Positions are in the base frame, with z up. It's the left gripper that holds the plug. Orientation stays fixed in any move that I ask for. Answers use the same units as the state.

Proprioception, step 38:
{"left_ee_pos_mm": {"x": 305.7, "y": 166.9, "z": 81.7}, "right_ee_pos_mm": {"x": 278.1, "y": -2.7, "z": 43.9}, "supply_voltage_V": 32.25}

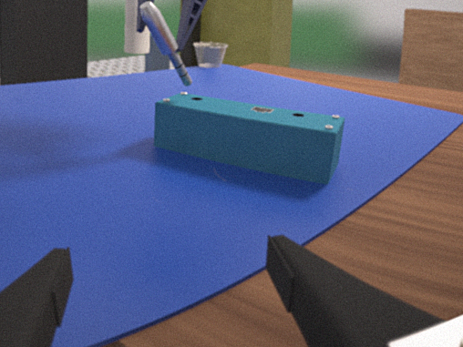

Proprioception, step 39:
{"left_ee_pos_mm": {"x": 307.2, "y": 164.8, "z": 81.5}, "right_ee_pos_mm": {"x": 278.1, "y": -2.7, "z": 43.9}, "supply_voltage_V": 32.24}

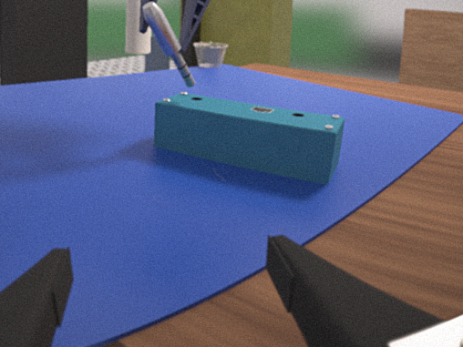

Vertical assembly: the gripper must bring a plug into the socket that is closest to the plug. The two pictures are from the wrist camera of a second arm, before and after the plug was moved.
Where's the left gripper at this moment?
{"x": 307.2, "y": 164.8, "z": 81.5}
